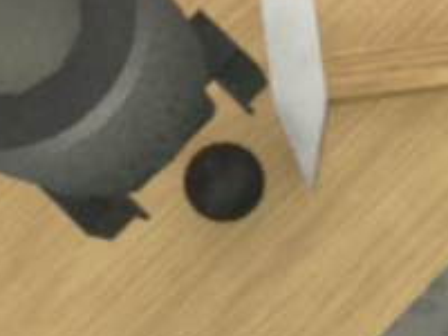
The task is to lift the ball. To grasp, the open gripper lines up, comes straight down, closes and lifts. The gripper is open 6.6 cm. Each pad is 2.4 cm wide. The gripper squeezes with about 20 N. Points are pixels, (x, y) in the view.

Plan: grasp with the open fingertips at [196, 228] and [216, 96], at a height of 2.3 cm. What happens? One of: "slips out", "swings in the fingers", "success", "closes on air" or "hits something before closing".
success
